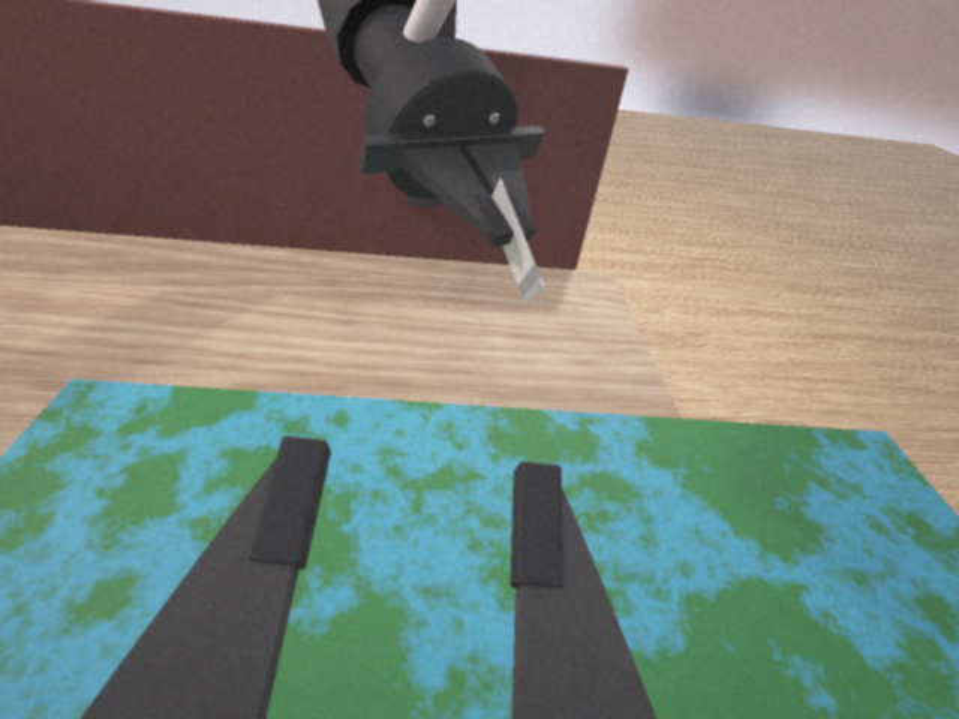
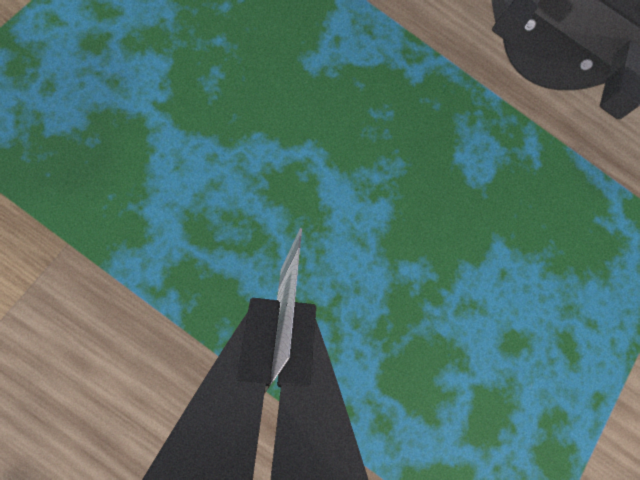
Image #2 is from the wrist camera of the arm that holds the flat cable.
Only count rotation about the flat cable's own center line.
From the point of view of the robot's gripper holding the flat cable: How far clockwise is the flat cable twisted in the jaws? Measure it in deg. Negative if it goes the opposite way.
13
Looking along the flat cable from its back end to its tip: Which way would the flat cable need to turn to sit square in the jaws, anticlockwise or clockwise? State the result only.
Anticlockwise
